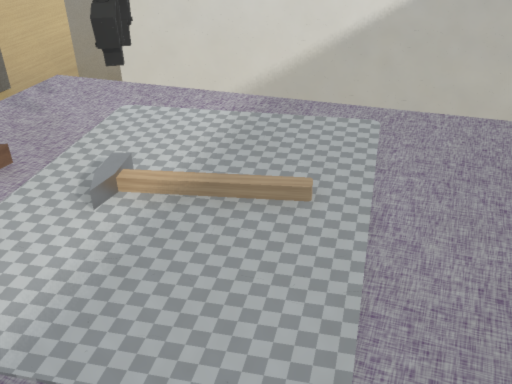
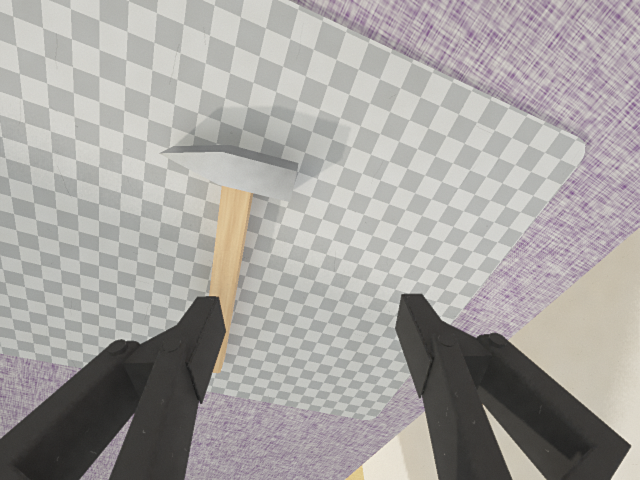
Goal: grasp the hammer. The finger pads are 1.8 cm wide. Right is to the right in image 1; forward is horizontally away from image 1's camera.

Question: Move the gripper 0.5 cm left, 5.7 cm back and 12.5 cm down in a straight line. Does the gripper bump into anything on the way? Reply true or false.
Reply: true
